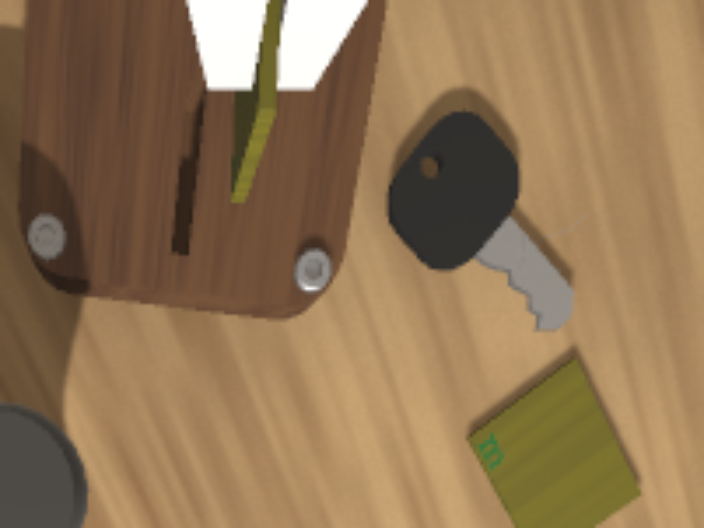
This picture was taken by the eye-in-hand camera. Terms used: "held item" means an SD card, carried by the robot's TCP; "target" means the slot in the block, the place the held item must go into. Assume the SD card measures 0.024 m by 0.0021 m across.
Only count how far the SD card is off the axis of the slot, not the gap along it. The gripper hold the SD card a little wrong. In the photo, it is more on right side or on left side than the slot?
Right side
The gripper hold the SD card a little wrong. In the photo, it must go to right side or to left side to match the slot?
Left side
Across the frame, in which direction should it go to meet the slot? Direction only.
left
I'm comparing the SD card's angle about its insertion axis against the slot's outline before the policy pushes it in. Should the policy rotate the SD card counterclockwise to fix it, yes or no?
No.
